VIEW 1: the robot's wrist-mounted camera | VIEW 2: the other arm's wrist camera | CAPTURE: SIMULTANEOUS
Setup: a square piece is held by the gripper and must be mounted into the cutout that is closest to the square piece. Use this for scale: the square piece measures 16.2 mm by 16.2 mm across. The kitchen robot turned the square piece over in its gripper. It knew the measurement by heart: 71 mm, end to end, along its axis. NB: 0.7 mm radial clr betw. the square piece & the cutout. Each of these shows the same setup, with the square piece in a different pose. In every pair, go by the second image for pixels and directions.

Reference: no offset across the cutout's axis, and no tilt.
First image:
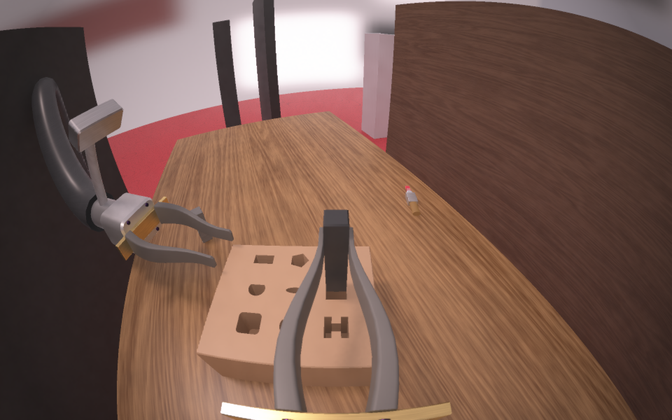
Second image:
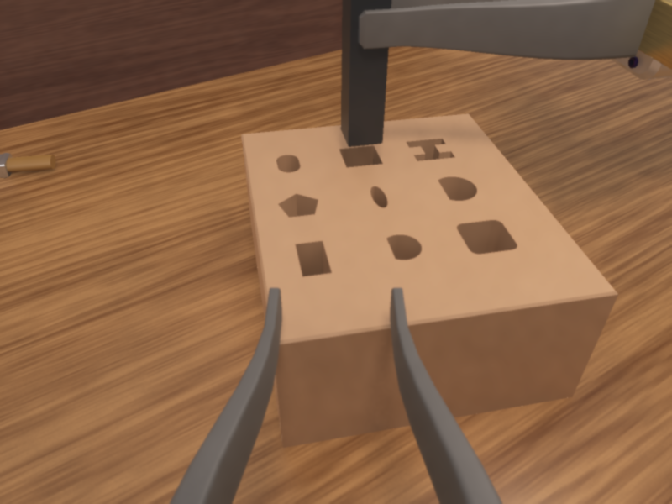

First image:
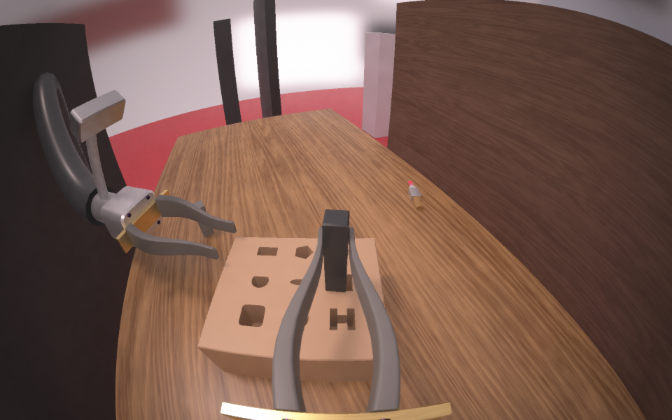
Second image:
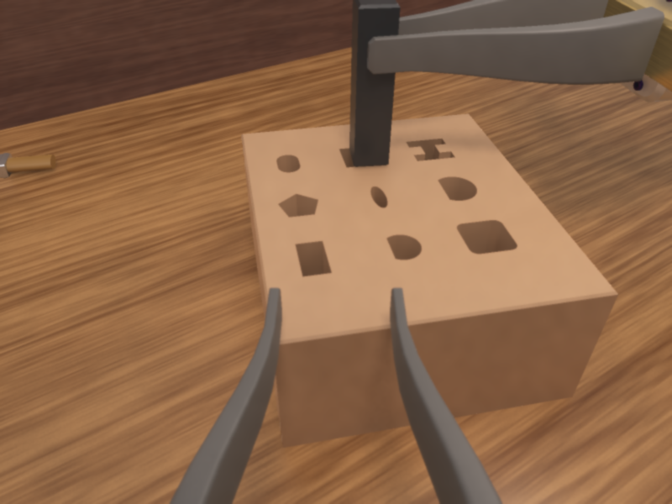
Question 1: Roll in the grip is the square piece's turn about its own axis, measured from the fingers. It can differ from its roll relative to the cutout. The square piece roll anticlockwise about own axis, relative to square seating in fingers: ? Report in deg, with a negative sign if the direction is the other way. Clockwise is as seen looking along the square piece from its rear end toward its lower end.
-5
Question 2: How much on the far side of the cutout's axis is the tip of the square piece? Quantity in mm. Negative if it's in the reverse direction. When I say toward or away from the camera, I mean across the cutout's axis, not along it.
-3.6
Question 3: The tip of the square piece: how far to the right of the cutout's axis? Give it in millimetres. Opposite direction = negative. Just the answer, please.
3.8
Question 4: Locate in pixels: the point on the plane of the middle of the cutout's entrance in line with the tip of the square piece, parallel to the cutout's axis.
(368, 160)
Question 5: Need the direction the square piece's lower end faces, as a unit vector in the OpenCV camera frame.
[-0.01, 0.77, 0.64]

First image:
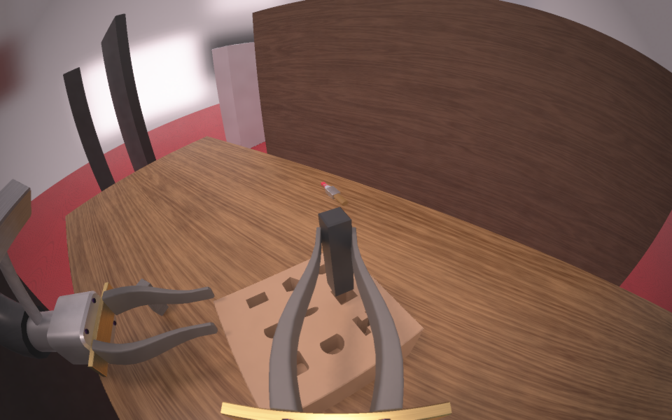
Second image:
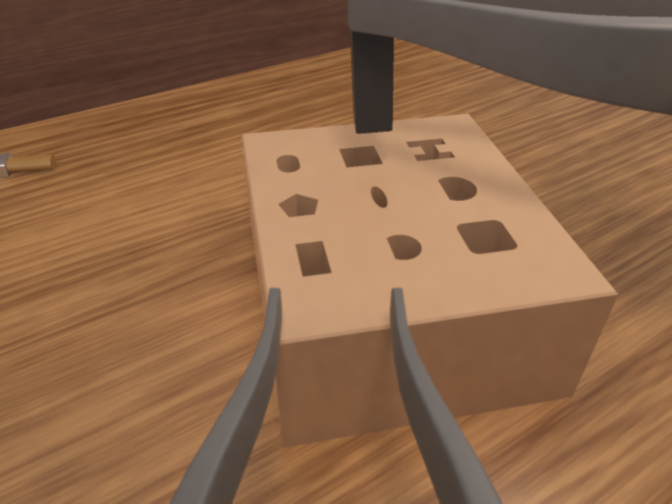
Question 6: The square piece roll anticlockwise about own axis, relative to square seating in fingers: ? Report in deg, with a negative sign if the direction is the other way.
25
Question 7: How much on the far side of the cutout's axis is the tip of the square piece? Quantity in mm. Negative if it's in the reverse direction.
-5.0
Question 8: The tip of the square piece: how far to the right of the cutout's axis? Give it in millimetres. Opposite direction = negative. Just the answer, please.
4.8
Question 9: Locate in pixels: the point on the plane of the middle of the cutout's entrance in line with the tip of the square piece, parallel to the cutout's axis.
(370, 162)
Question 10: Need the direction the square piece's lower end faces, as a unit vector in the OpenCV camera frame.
[0.05, 0.74, 0.67]

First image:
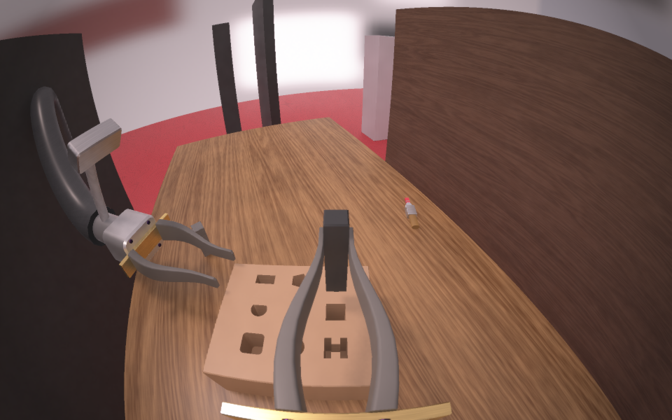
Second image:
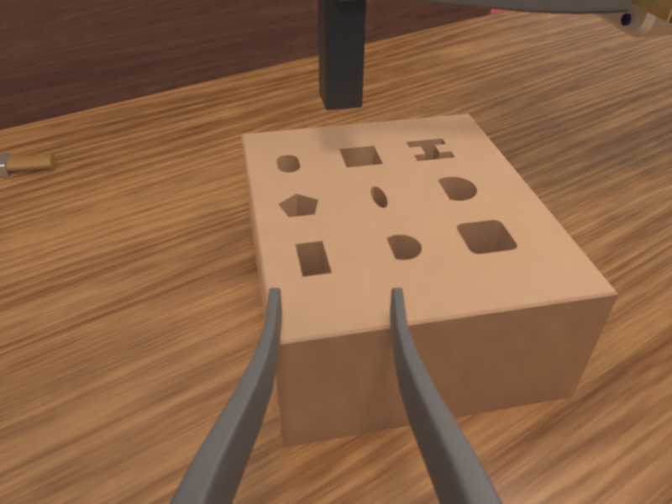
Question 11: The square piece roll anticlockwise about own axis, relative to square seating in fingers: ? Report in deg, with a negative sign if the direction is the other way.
0
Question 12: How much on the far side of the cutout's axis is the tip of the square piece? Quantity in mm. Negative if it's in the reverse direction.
-1.9
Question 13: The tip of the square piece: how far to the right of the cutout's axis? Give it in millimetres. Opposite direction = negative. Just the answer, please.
-9.9
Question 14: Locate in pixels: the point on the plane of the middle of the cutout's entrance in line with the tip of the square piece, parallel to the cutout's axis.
(339, 157)
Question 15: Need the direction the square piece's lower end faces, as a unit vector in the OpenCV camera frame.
[0.00, 0.77, 0.64]

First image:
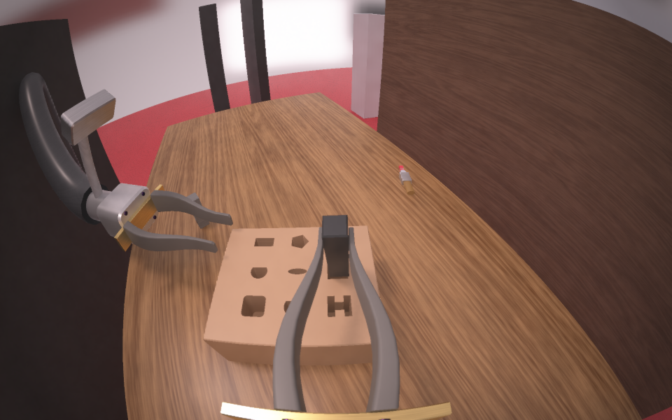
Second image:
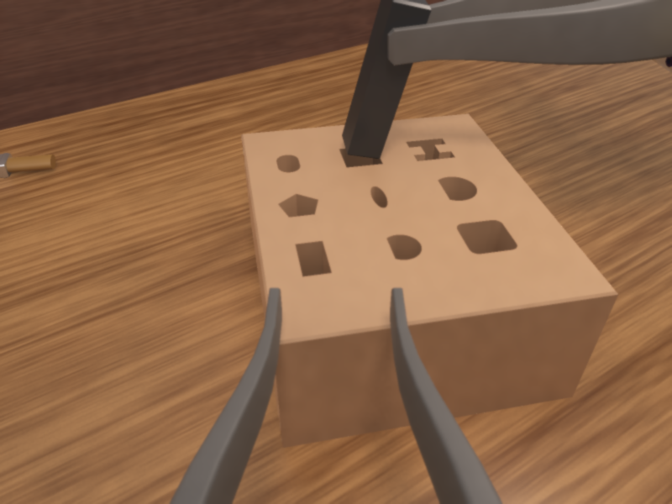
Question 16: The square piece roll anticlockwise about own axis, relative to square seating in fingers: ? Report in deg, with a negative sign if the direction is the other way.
0
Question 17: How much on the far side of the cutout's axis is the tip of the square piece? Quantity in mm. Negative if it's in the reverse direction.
1.7
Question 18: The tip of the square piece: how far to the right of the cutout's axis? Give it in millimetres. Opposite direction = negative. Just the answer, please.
-0.4
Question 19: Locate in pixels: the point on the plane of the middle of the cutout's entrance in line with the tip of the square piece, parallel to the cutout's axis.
(359, 154)
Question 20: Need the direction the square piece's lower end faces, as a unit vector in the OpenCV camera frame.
[-0.24, 0.73, 0.64]

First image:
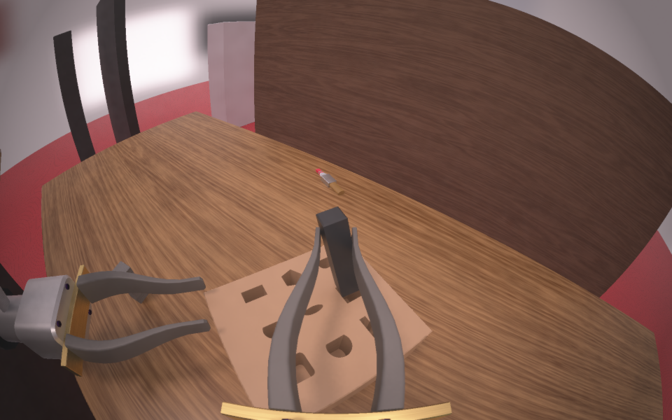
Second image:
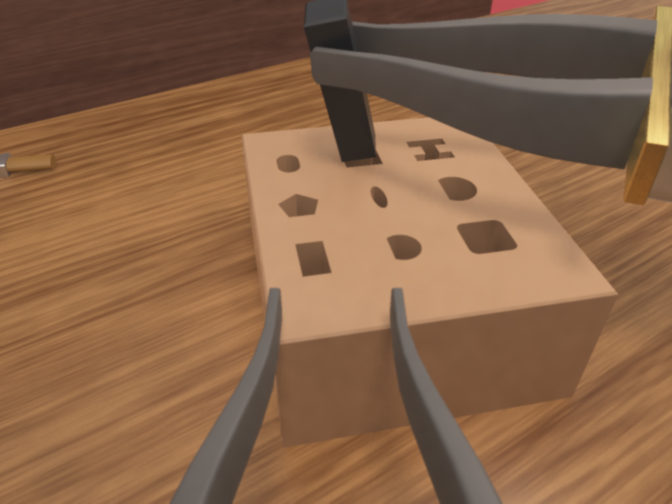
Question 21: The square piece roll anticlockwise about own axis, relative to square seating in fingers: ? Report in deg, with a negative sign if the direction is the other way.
21
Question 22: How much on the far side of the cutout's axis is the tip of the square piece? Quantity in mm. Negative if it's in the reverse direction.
-2.1
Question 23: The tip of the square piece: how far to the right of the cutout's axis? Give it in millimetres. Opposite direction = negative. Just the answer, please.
-0.8
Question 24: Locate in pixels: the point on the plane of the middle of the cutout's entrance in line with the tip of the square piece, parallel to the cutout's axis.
(358, 158)
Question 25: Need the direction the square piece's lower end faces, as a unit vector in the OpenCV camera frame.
[0.21, 0.59, 0.78]
